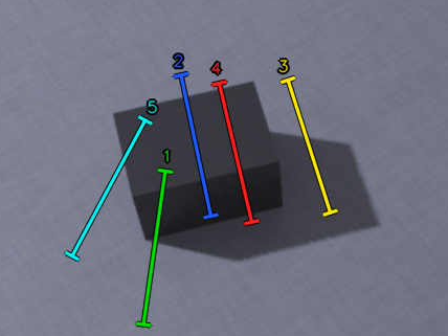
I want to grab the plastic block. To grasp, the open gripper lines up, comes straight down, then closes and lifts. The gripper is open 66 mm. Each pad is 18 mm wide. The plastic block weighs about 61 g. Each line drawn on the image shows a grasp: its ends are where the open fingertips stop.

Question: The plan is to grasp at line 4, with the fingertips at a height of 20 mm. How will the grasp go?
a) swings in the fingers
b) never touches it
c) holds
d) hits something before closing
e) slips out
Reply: c
